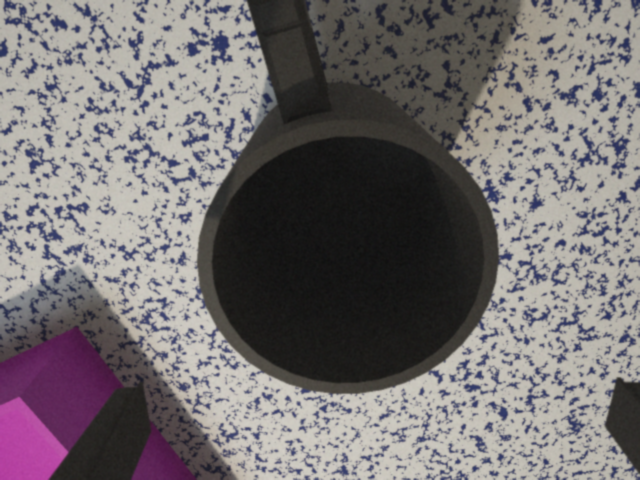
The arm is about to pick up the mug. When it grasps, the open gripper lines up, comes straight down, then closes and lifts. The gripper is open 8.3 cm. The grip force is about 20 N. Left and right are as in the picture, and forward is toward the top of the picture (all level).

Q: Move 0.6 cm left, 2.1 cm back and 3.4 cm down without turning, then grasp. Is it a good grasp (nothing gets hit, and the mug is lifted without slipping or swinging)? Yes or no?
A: No

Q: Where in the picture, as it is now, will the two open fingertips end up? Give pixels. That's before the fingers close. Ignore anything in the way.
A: (173, 385) and (498, 381)

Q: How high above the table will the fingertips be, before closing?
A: 8.7 cm
